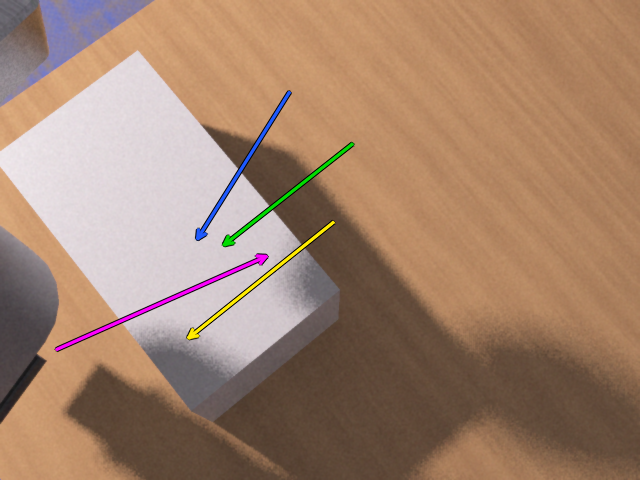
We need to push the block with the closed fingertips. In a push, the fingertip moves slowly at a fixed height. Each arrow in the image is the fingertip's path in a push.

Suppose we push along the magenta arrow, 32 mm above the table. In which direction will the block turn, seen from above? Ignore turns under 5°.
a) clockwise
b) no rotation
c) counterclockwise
c
